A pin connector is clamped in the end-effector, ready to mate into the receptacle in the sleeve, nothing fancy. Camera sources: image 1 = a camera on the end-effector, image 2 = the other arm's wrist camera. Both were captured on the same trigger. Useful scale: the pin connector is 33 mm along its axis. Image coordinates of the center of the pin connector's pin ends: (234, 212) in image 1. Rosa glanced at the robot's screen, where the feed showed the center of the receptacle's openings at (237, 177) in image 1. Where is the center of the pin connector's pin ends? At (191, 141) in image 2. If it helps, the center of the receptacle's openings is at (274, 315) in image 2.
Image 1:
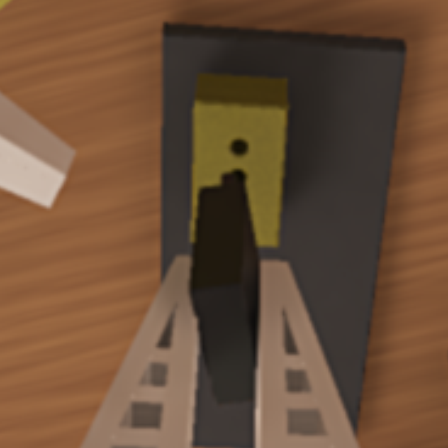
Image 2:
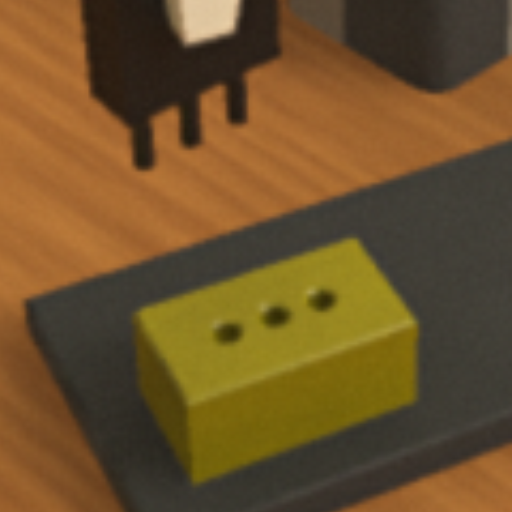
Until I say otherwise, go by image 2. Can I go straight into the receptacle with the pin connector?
Not yet. Twist the pin connector 12° clockwise, as seen from its tail end. Move the pin connector 6.8 mm right and 3.0 mm farther from the camera. Then push it straight in.

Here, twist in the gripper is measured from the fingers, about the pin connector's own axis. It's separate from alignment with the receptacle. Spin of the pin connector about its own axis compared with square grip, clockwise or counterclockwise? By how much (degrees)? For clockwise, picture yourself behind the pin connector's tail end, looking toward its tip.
Counterclockwise, 12°

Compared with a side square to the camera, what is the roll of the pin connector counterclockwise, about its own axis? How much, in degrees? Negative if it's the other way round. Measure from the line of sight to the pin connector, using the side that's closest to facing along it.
32
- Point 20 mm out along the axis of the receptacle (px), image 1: (235, 241)
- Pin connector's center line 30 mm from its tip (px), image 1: (228, 335)
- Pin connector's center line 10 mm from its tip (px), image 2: (184, 53)
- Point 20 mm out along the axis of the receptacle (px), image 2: (266, 159)
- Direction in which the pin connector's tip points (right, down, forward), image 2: [-0.02, 0.81, 0.58]
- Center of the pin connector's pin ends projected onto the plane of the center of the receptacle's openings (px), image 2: (206, 341)
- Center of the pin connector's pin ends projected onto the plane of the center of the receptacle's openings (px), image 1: (237, 134)
